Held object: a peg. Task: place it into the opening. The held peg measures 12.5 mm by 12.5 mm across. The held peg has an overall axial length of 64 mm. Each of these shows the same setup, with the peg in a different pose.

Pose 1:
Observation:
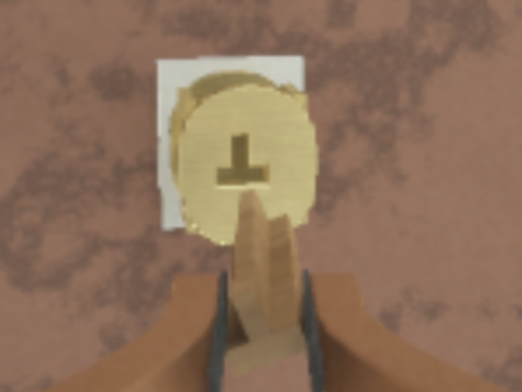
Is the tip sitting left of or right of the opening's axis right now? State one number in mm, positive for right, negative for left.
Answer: -1.2

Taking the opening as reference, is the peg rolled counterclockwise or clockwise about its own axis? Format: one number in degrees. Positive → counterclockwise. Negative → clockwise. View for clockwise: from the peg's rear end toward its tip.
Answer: +21

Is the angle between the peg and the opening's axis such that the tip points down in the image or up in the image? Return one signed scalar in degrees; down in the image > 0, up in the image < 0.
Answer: +2

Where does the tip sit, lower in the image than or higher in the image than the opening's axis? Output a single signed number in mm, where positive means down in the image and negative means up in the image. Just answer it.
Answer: +4.9
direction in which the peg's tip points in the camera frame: [-0.03, -0.18, 0.98]

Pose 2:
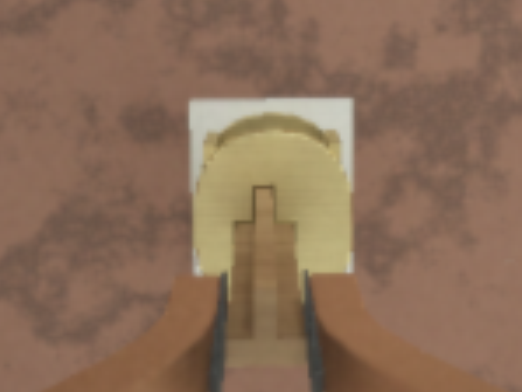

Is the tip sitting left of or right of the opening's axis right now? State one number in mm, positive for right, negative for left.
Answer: 0.0

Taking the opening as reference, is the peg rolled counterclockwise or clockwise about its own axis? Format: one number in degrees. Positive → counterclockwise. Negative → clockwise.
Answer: 0

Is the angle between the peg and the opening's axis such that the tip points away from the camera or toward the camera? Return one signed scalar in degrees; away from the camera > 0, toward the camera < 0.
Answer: 0

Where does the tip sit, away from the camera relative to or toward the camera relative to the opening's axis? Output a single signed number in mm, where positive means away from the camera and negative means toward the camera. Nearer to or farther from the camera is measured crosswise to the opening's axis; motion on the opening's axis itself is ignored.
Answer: 0.0
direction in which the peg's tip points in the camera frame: [-0.03, -0.18, 0.98]
